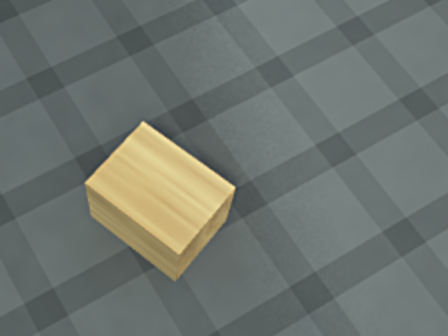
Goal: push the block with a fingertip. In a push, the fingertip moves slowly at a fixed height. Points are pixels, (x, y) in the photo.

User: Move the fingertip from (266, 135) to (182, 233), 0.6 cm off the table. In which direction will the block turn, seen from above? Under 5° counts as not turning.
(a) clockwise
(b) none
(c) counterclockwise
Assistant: a
